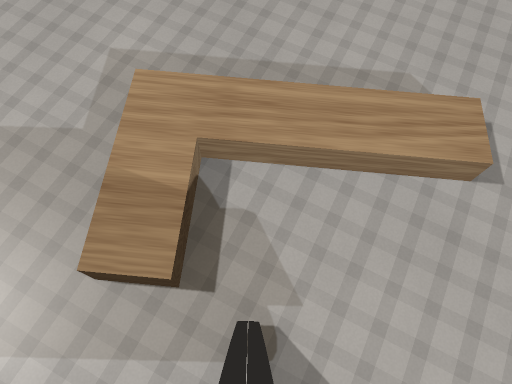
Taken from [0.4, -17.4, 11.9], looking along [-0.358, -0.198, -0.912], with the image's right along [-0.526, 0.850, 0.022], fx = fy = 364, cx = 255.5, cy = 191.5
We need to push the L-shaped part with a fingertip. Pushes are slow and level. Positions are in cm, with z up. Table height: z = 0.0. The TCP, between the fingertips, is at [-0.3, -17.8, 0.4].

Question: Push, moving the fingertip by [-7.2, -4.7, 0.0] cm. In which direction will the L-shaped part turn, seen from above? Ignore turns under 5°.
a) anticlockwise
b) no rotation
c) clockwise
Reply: c

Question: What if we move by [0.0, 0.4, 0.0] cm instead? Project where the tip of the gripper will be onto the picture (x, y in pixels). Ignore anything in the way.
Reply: [258, 334]

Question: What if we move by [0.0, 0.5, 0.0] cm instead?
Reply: [262, 337]
